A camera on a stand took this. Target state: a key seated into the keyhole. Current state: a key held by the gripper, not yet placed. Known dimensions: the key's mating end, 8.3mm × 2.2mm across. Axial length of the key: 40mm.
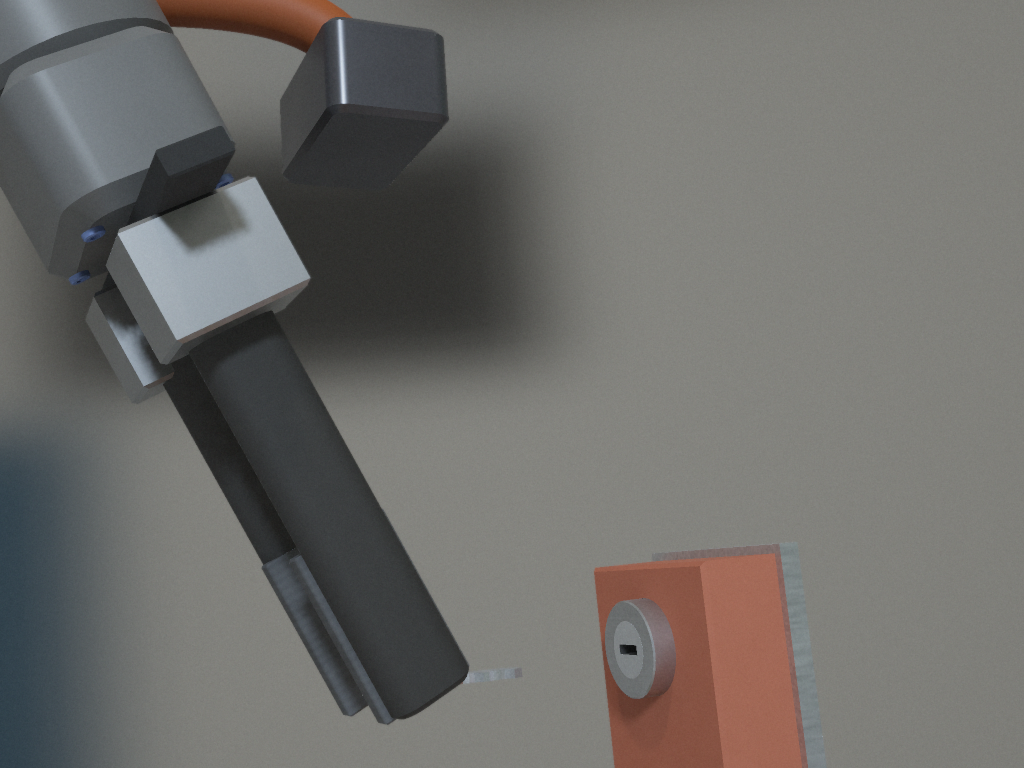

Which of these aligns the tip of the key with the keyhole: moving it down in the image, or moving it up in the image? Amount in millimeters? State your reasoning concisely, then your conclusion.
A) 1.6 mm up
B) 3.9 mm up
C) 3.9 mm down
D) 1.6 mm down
Leading end at [519, 671], keyhole at [628, 649]
Gap along the axis ≈ 27.8 mm
Pushed straight in, it lands at [617, 657]
Its miss has a component of 6.3 px down in the image
Scale that way ≈ 4.06 px/mm
Offset = 6.3 / 4.06 = 1.6 mm
Answer: A
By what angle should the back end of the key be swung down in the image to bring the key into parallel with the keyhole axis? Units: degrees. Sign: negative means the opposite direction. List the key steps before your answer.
Leading end at [519, 671]
10 mm back along its center line: [482, 676]
If it were straight, that would be at [482, 677]
The difference has a component of 1.2 px up in the image
At about 4.26 px/mm, that's 1.2 / 4.26 = 0.3 mm
Its back end leans asin(0.3 / 10) = 2° that way, so its leading end points down in the image
Answer: 2
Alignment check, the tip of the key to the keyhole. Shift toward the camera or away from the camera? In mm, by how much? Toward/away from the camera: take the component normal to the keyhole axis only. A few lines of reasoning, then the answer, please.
Leading end at [519, 671], keyhole at [628, 649]
Gap along the axis ≈ 27.8 mm
Pushed straight in, it lands at [617, 657]
Its miss has a component of 11.8 px away from the camera
Scale that way ≈ 1.94 px/mm
Offset = 11.8 / 1.94 = 6.1 mm
Answer: toward, 6.1 mm
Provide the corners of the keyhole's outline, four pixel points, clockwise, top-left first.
[619, 644], [636, 645], [637, 655], [620, 654]
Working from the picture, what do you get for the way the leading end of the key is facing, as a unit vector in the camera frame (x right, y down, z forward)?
[0.90, 0.00, 0.43]
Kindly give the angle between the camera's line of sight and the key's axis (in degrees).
65 degrees
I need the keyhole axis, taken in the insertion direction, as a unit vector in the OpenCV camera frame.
[0.90, -0.03, 0.43]
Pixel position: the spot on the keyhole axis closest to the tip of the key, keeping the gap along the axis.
[529, 663]
